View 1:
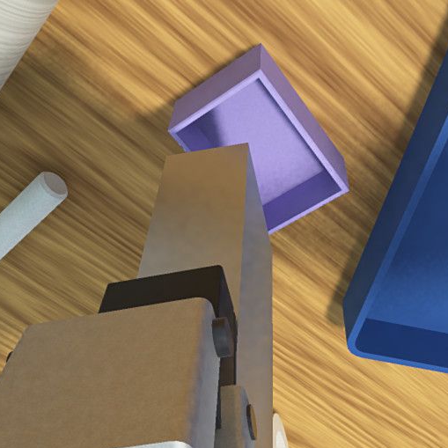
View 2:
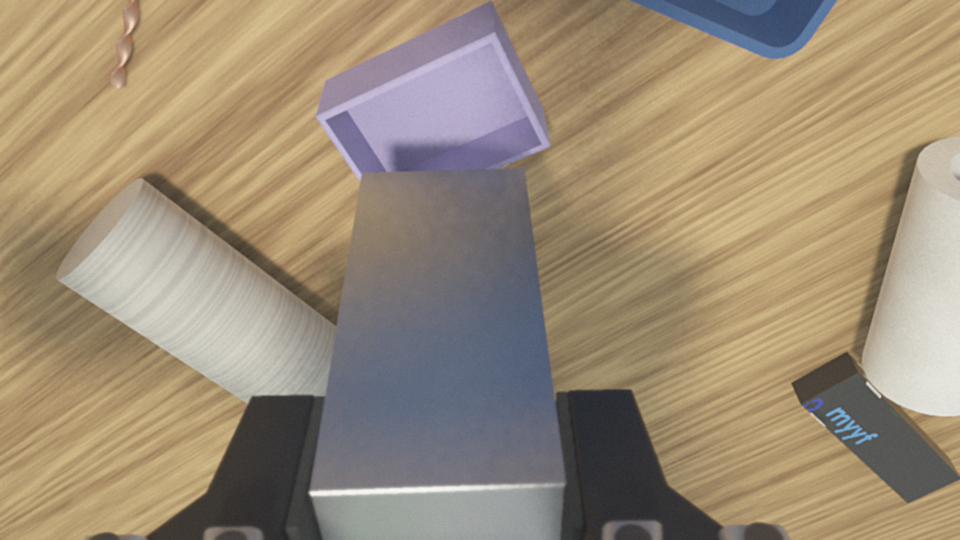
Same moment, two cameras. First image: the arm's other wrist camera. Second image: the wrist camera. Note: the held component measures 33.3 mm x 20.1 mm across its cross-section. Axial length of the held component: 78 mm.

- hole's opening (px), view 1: (260, 162)
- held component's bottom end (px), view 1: (222, 205)
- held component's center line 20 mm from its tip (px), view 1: (217, 253)
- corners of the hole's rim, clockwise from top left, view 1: (175, 133), (258, 77), (342, 190), (262, 234)
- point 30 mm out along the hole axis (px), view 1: (259, 227)
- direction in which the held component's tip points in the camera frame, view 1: [0.04, -0.61, 0.79]
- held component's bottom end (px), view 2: (445, 210)
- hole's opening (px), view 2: (435, 132)
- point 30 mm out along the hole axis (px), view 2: (432, 210)
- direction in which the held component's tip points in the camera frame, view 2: [-0.03, -0.63, 0.78]
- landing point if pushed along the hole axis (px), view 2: (446, 171)
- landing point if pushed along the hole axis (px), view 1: (225, 174)
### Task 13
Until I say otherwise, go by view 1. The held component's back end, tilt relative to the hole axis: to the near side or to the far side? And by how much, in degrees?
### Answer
0°
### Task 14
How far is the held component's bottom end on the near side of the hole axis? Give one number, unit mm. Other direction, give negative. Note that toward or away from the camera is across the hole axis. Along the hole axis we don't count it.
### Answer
-4.4
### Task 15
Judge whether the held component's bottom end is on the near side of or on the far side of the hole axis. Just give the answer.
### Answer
far side
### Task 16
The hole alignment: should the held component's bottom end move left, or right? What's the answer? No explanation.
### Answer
right
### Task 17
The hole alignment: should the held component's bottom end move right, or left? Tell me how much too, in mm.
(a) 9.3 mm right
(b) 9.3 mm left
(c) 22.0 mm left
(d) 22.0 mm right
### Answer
a
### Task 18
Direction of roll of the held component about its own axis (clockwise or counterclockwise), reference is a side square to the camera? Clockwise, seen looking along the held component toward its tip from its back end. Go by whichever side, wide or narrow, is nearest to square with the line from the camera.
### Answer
counterclockwise
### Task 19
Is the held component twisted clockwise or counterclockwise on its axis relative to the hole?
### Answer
clockwise
